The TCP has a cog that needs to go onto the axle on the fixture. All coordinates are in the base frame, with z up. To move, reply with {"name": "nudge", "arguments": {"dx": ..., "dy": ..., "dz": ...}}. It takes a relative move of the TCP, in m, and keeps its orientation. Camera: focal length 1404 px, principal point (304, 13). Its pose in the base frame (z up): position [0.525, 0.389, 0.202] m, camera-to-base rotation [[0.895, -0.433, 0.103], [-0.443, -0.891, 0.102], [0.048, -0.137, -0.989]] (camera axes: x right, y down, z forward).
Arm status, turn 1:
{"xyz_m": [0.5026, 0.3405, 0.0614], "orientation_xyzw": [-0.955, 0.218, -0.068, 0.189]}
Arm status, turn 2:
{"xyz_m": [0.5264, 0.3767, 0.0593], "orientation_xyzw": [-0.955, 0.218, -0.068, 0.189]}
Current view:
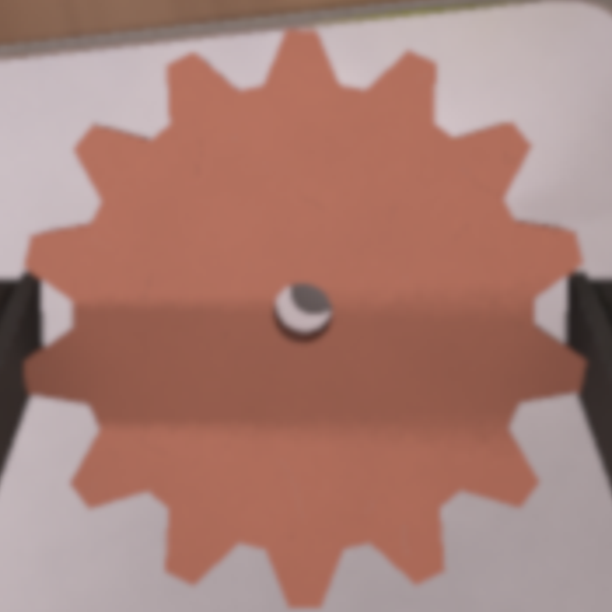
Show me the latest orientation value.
[-0.955, 0.218, -0.068, 0.189]
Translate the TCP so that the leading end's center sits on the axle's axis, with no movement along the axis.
{"name": "nudge", "arguments": {"dx": 0.0011, "dy": 0.0005, "dz": 0.0001}}
